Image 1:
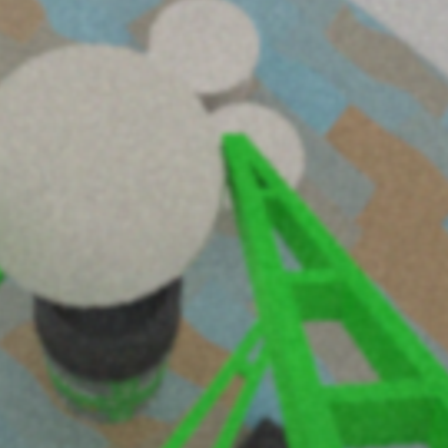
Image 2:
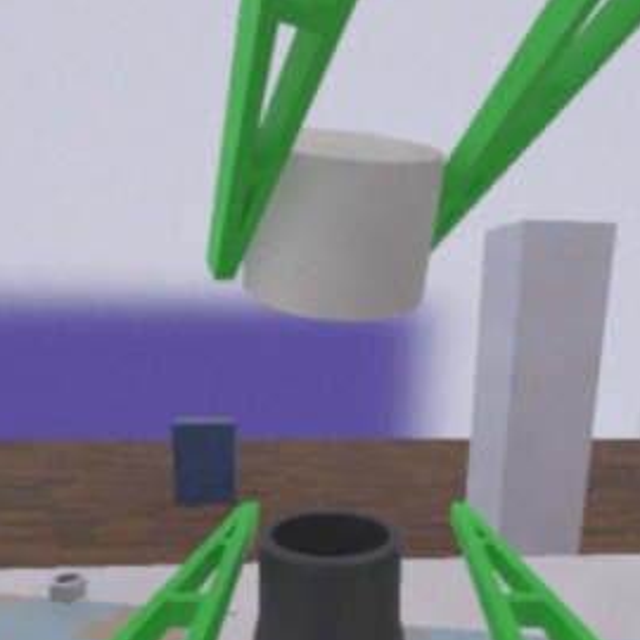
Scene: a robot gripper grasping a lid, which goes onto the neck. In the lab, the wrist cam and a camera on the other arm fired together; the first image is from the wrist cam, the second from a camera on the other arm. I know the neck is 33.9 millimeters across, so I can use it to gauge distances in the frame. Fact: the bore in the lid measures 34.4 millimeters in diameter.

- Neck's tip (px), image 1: [107, 278]
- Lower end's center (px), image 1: [114, 184]
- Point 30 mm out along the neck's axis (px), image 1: [107, 238]
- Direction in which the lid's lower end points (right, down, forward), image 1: [0.14, 0.18, 0.97]
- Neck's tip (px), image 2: [330, 532]
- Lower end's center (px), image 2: [333, 287]
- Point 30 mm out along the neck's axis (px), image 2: [332, 406]
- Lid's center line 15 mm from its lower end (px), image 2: [339, 215]
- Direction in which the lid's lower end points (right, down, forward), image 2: [-0.09, 0.84, 0.54]
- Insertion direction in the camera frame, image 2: [-0.02, 0.97, 0.25]
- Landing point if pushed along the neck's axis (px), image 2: [330, 529]
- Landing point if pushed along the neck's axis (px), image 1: [112, 270]
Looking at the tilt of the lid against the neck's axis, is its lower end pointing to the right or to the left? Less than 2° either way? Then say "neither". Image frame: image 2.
Left
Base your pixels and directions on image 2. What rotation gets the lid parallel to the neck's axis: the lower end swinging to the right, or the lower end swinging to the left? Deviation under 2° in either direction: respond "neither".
Right
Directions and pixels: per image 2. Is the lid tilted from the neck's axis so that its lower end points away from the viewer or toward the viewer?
Away
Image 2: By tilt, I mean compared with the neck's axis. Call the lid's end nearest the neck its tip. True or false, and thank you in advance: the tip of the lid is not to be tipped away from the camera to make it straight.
True
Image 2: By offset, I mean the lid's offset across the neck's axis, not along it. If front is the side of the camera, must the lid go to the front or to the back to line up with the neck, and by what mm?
To the front, 2.1 mm.
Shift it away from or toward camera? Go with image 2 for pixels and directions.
Toward
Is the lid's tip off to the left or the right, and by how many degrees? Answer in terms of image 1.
The right, 7.6°
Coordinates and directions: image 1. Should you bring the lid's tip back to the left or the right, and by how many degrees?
The left, 7.6°
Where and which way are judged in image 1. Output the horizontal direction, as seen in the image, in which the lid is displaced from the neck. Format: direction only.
right
